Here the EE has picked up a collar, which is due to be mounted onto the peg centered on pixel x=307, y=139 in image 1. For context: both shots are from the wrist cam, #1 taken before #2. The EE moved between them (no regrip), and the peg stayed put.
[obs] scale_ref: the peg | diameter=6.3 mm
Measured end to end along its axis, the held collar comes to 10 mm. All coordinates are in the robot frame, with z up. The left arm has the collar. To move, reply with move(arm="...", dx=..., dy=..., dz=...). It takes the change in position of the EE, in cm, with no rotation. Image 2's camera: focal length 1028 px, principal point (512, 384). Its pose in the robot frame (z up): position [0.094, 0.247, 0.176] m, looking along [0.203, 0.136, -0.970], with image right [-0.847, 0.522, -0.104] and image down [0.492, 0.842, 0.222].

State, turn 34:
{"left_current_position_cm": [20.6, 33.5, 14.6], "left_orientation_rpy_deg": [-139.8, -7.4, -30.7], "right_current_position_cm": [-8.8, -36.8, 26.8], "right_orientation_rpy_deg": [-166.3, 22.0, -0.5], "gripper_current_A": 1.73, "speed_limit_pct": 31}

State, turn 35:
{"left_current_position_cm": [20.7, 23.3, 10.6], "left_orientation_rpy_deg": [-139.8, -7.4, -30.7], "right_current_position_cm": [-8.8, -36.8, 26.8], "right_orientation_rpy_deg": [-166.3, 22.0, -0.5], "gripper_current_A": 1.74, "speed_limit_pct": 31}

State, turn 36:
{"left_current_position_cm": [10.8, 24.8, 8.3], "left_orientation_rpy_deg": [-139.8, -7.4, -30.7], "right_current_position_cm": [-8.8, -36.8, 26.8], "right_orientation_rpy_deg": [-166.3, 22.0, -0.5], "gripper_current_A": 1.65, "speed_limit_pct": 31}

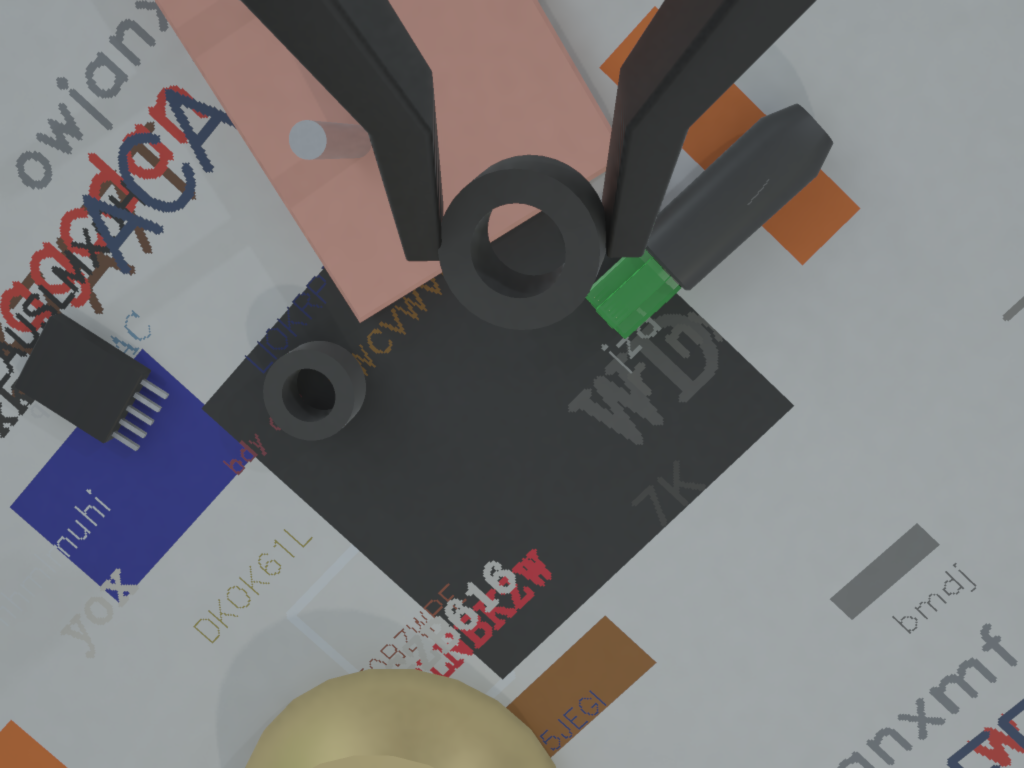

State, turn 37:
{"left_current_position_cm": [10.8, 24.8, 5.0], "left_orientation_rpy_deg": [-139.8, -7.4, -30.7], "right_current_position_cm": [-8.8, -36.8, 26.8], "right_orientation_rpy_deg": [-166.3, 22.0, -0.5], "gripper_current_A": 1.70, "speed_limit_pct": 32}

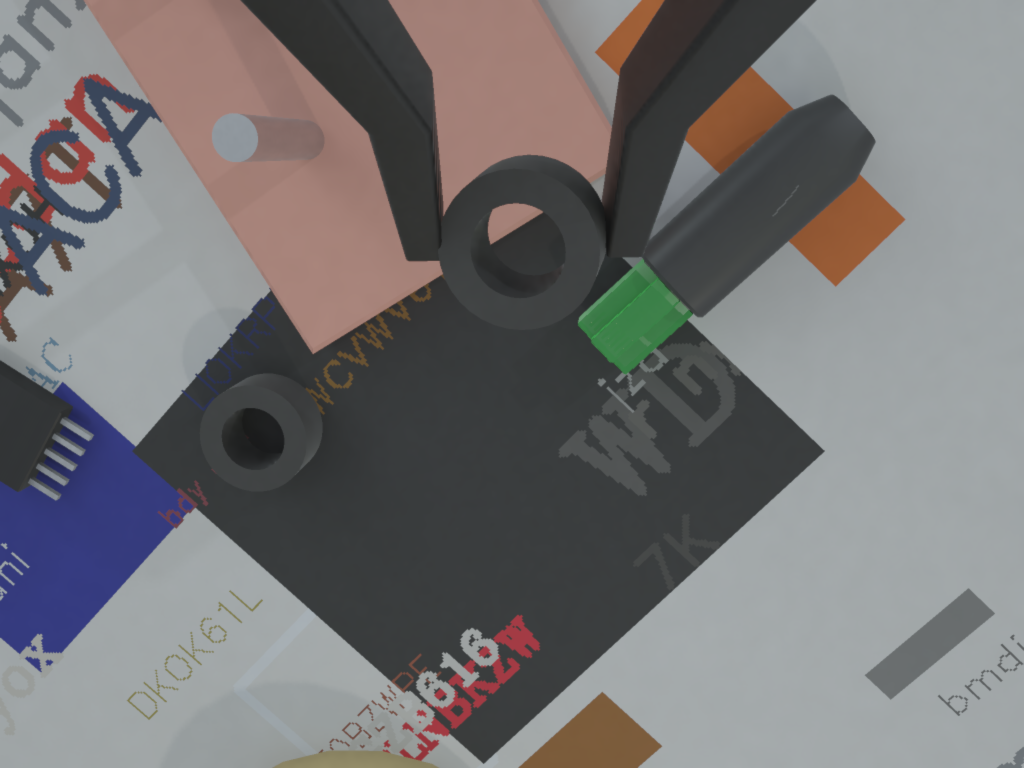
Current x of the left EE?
10.8 cm
